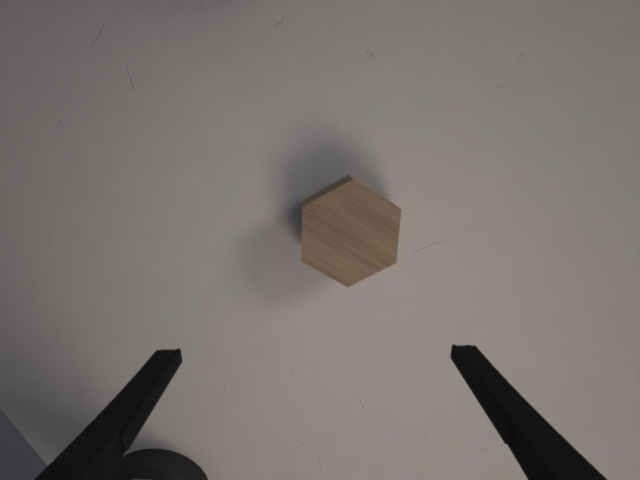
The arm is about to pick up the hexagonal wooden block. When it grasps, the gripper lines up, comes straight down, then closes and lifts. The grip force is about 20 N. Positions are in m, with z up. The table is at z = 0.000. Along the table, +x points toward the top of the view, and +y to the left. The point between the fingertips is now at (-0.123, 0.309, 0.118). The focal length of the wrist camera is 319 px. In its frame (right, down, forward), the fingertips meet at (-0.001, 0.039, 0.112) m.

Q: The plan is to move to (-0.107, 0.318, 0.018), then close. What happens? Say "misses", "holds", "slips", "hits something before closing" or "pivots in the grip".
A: hits something before closing

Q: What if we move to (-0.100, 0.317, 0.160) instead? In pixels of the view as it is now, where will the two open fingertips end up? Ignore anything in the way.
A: (38, 388) and (507, 380)

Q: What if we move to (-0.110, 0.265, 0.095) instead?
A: (307, 289) and (536, 286)
